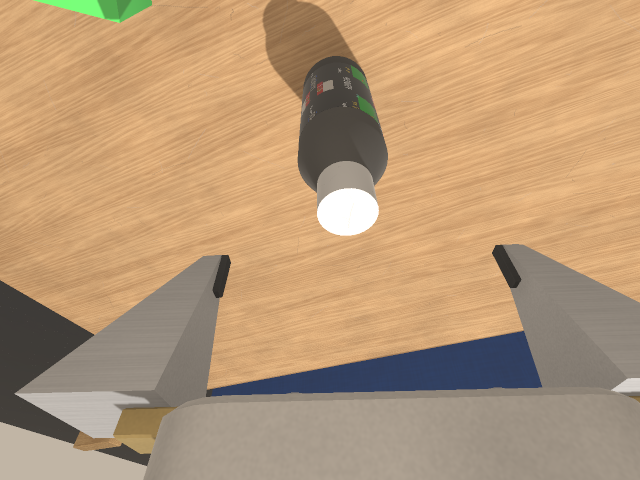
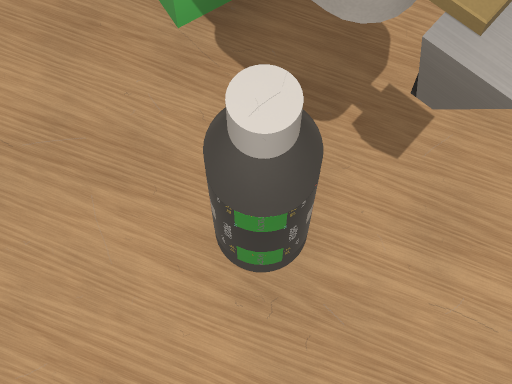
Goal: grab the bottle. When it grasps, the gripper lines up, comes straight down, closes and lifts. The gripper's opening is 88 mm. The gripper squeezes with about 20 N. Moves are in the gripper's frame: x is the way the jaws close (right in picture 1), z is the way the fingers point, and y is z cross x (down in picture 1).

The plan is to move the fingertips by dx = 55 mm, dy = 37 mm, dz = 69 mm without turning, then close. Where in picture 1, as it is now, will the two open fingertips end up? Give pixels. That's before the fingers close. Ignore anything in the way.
(365, 207) and (525, 200)

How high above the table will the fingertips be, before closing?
116 mm

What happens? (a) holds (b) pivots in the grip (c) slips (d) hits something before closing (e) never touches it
d
